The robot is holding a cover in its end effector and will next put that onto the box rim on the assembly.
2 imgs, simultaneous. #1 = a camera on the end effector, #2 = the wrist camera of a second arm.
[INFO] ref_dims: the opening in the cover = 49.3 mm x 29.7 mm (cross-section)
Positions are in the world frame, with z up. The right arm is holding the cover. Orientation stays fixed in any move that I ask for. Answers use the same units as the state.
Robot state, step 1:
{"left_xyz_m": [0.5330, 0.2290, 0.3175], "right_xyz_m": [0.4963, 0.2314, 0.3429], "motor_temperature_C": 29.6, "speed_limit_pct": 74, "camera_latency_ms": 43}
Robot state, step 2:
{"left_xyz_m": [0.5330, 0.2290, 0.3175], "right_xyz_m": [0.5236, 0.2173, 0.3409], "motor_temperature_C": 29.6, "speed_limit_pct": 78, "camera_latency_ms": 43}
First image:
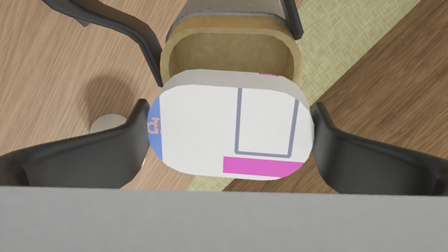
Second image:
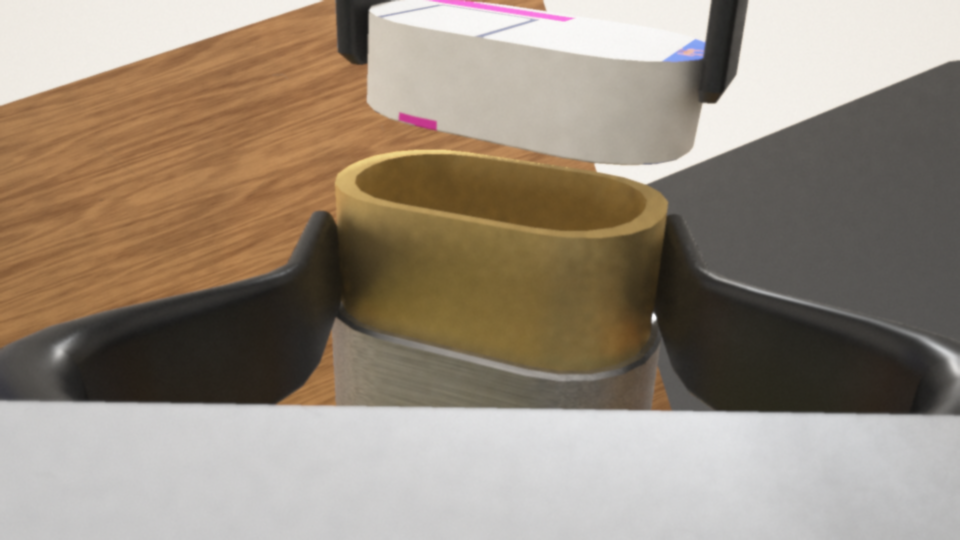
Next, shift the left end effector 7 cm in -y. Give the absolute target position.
[0.5330, 0.1590, 0.3175]

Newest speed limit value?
78%
